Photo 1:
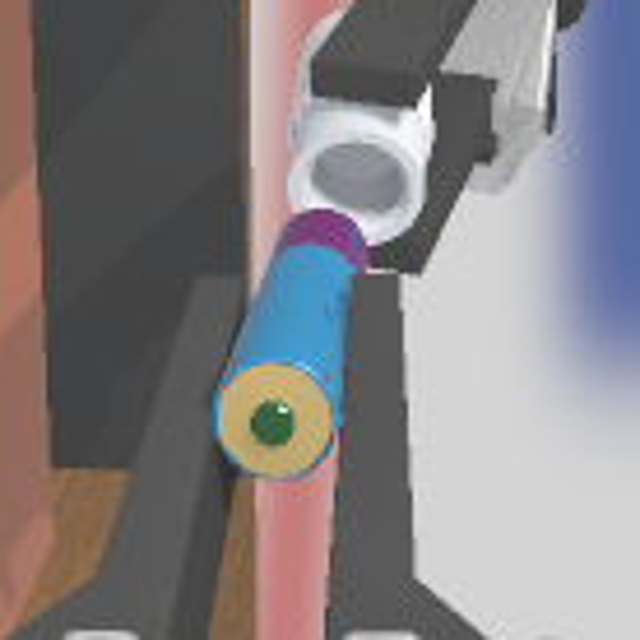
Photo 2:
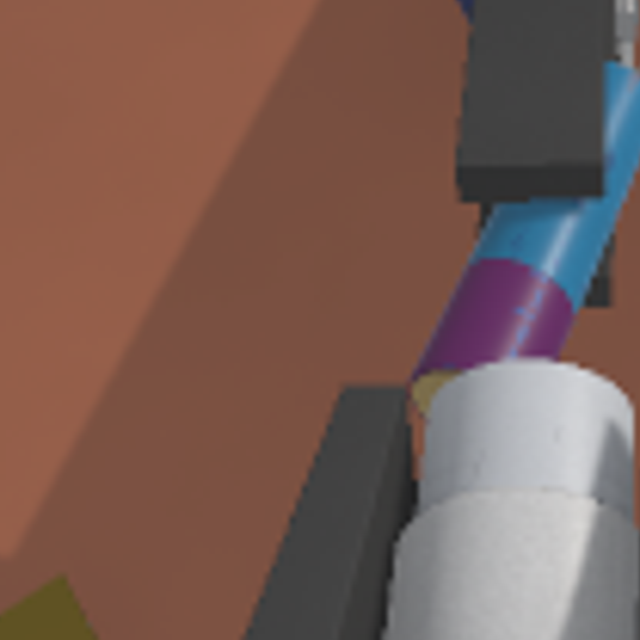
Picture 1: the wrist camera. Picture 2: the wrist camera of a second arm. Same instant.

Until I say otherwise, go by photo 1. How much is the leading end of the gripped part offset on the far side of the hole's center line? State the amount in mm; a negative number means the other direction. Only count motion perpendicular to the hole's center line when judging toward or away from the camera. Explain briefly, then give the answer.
Photo 1: tip at (322, 252), hole at (355, 189)
Photo 2: tip at (466, 411), hole at (531, 421)
Let g be the gap along the axis, d the offset away from photo 1's camera, and s the offset to the right in photo 1
s ≈ -4.2 mm
In photo 1 it looks 9.7 mm out along the axis: 0.59 g + 0.81 d + 0.02 s = 9.7
In photo 2 it looks 0.8 mm out along the axis: 0.84 g - 0.14 d + 0.52 s = 0.8
Solving: g = 5.0 mm, d = 8.5 mm
Final answer: 8.5
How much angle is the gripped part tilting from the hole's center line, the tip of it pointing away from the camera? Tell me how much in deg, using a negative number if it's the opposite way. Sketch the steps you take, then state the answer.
If it were straight, the gripped part would be seen about 39° from end-on
It's seen about 22° from end-on
Its rear end leans 39 - 22 = 17° nearer to the camera, so its tip points further from the camera
Final answer: 17
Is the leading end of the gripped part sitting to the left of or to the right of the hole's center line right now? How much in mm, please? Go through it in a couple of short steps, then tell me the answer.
Tip at (322, 252), hole at (355, 189)
Gap along the axis ≈ 5.0 mm
Pushed straight in, it lands at (324, 231)
Its miss has a component of 26.8 px to the left
Scale that way ≈ 6.32 px/mm
Offset = 26.8 / 6.32 = 4.2 mm
Final answer: Left, 4.2 mm
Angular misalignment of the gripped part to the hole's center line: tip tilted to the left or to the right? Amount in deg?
Right, 3°
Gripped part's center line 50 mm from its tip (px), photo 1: (273, 420)
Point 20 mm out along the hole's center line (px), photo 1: (348, 276)
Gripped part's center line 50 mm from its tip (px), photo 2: (609, 97)
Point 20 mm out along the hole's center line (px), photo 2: (539, 266)
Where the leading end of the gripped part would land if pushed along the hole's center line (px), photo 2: (462, 452)
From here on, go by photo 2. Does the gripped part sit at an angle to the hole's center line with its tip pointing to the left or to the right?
Left
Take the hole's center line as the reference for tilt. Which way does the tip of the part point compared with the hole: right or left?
Left
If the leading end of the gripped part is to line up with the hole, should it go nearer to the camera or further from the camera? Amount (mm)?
Nearer, 6.4 mm
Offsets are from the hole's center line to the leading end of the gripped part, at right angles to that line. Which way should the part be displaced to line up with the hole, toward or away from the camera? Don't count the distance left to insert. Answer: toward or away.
toward
